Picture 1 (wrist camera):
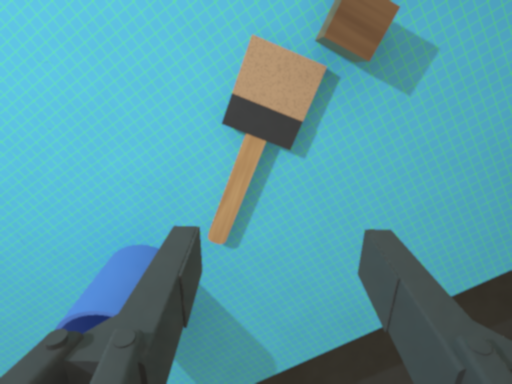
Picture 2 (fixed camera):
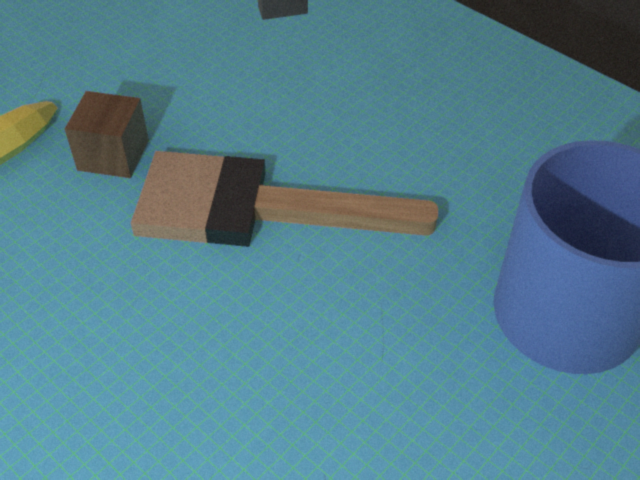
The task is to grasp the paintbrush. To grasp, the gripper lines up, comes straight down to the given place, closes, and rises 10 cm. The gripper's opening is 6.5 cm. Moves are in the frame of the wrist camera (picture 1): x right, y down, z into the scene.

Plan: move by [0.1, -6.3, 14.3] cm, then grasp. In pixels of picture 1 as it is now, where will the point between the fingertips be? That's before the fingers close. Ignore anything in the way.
[268, 147]

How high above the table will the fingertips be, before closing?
0.5 cm

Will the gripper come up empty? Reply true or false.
false

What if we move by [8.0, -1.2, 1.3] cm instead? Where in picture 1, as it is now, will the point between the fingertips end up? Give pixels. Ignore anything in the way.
[455, 219]

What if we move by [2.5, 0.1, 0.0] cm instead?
[343, 253]

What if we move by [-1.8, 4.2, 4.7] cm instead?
[242, 308]

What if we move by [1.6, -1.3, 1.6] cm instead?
[314, 215]

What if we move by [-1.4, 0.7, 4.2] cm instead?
[249, 249]

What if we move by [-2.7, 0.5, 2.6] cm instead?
[222, 251]

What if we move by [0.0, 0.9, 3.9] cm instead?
[275, 253]
